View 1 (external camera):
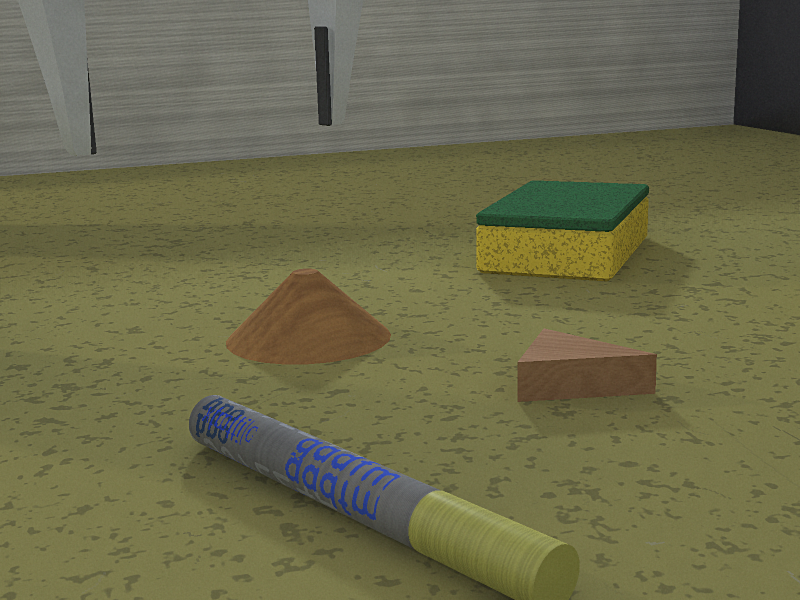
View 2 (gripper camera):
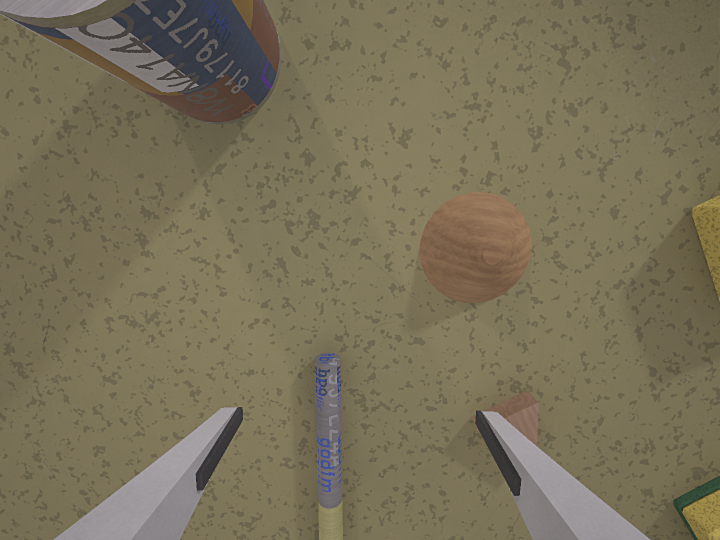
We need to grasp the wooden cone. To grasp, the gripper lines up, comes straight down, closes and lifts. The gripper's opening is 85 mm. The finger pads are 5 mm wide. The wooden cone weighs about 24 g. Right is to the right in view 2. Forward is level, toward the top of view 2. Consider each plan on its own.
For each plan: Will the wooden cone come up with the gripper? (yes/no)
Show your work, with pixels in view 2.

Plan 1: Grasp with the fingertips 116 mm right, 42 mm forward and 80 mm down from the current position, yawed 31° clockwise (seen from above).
Open fingertips: (501, 227) and (619, 303)
Their height above the table: 13 mm
Way in: a finger hits the wooden cone at (502, 231).
Answer: no

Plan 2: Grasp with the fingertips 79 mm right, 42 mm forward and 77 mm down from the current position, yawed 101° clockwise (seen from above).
Open fingertips: (479, 338) and (519, 193)
Their height above the table: 17 mm
Way in: clear.
The fingers overlap it by 9 mm from their tips.
They meet a corner or a slope.
That's too steep for friction to hold.
Answer: no
